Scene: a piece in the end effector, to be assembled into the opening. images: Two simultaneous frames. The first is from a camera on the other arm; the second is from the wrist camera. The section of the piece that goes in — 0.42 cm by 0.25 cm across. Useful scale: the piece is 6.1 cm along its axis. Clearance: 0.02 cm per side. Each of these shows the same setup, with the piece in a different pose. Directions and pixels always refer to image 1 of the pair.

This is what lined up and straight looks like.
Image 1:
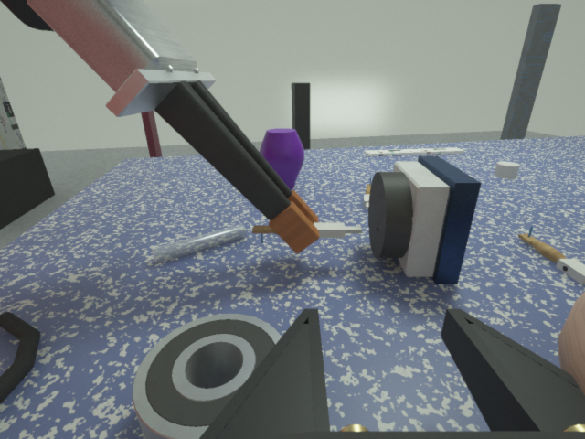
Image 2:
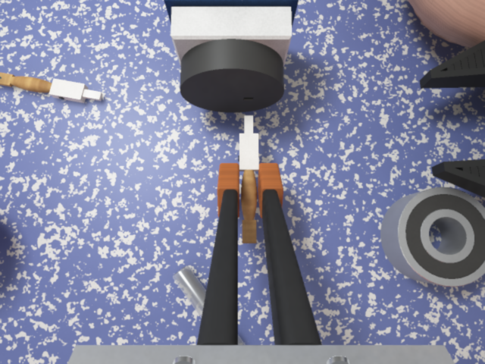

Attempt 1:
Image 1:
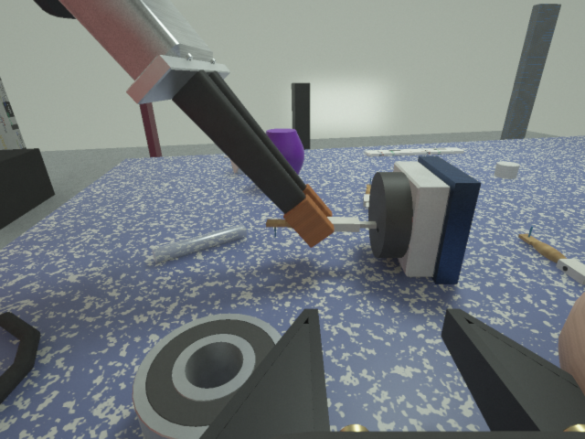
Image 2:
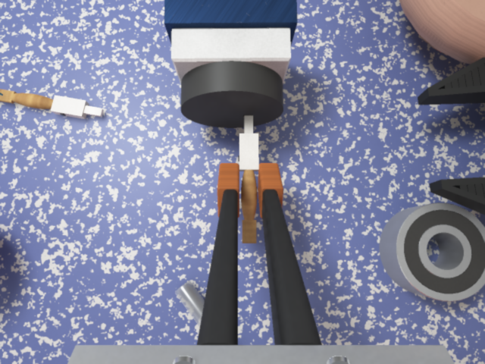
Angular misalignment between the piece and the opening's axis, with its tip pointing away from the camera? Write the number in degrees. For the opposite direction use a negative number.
0
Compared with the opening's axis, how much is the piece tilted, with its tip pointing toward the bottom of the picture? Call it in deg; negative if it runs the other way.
+1
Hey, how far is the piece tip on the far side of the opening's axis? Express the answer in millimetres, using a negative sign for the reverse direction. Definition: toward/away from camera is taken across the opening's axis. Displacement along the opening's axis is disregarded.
-1.4
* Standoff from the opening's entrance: 1.3 mm

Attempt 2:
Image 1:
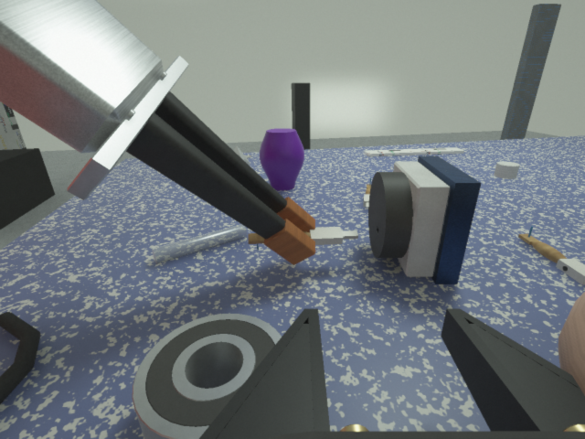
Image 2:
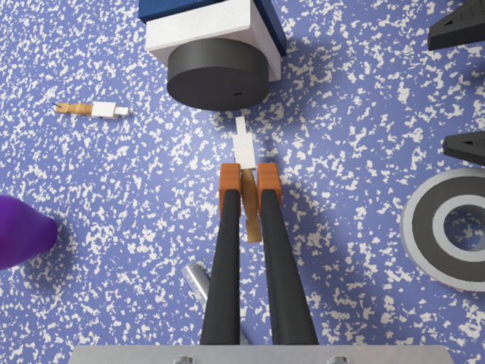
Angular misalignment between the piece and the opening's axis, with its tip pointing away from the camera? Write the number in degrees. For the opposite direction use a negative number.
+7
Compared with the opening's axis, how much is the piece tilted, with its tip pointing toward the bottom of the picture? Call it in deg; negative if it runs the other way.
-2
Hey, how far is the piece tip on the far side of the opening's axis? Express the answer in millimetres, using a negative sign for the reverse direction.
+1.1
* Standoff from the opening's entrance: 11.1 mm

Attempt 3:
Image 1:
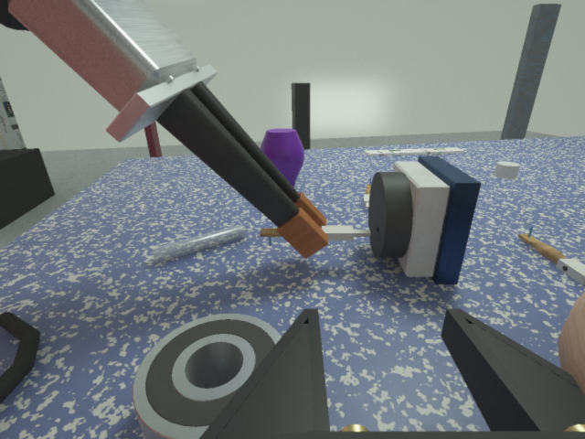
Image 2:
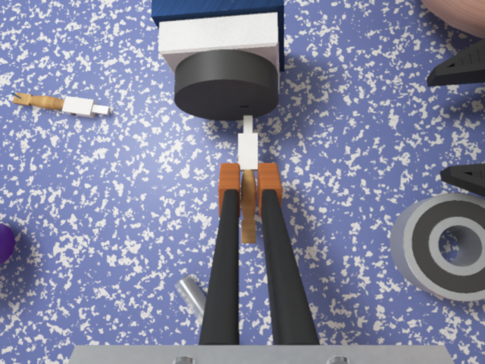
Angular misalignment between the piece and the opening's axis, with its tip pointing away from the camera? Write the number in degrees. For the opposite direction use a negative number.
0
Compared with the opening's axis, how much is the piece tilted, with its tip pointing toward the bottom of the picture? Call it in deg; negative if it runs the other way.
0
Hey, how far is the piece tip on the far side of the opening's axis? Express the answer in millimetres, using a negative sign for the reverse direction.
-1.0
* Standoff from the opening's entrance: 4.5 mm

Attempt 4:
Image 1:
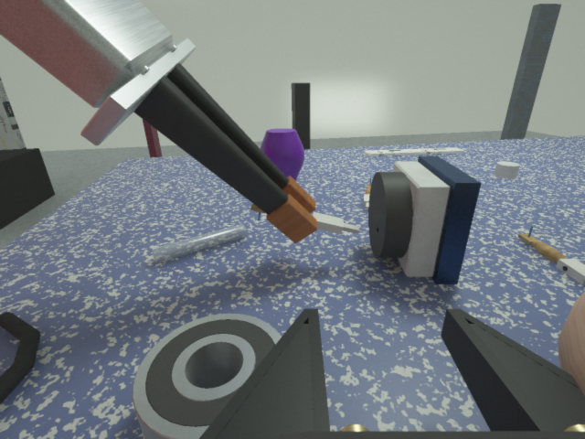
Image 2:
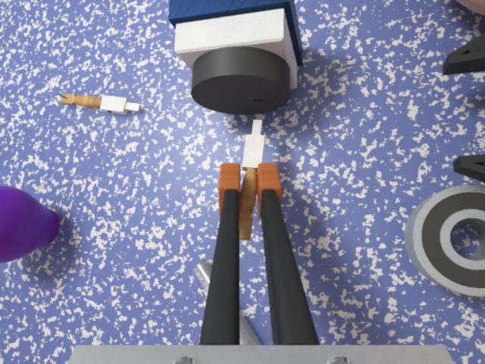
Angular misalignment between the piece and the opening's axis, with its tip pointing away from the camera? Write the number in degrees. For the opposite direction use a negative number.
+4
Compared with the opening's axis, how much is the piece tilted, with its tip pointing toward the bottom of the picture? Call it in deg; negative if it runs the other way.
+13
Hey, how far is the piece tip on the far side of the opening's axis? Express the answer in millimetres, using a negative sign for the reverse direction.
0.0
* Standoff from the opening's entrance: 10.7 mm
